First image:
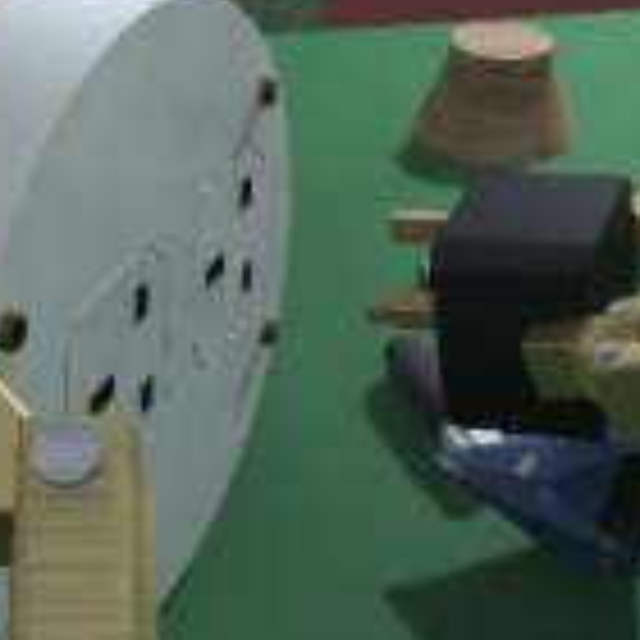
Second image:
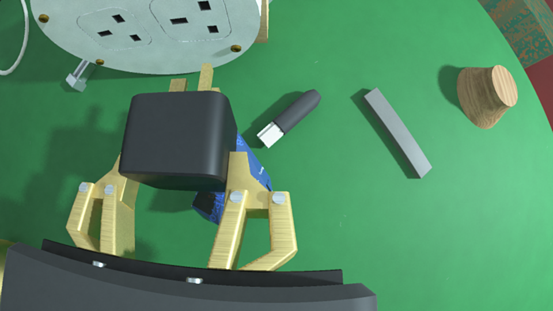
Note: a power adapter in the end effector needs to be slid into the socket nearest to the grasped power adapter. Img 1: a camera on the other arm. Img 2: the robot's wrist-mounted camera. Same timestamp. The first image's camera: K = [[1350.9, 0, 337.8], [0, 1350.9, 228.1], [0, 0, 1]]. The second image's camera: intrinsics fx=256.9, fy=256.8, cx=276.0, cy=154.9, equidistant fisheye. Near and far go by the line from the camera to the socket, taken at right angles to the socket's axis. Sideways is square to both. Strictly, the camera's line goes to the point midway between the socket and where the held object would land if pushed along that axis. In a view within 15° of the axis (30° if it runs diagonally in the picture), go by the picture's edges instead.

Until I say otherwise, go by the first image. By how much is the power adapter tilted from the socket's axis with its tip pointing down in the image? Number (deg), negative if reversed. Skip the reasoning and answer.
7
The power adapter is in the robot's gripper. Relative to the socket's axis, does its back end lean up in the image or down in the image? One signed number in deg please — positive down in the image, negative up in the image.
-7
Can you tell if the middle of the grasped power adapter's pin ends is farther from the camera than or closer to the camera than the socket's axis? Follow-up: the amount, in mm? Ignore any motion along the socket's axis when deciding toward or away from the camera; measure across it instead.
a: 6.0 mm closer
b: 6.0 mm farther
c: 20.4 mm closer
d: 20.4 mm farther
b
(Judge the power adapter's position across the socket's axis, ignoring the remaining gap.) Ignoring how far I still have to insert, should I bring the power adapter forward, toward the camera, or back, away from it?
I should bring it forward.
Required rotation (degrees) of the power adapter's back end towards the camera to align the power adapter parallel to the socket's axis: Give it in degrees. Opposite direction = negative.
-5
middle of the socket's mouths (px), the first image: (229, 255)
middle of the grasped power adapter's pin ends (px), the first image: (382, 289)
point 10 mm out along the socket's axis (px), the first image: (270, 264)
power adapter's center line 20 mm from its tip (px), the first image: (469, 296)
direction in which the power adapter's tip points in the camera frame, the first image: [-0.93, -0.05, 0.37]
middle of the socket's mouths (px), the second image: (192, 19)
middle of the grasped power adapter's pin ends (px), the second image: (194, 79)
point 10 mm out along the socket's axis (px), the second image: (189, 34)
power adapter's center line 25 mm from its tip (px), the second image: (186, 126)
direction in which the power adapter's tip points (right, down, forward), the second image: [0.01, -0.96, 0.26]
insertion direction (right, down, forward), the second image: [0.01, -0.99, 0.11]
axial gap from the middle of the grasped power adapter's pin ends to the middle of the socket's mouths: 34.7 mm
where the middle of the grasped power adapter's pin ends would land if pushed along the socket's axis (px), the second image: (202, 22)
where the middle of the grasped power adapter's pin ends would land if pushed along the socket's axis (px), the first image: (238, 259)
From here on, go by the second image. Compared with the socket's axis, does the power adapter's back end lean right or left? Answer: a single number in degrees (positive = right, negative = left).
-3
